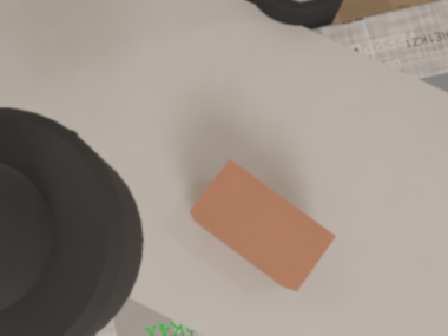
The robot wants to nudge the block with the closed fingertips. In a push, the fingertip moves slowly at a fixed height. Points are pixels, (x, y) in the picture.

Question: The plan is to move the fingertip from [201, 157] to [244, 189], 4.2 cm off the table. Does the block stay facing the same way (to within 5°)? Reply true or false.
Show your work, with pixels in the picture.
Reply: In the picture, it goes mostly right.
The center of mass is at [258, 227].
The push's line passes above the center of mass.
Pushing right, above the center of mass, turns it clockwise.
Answer: false
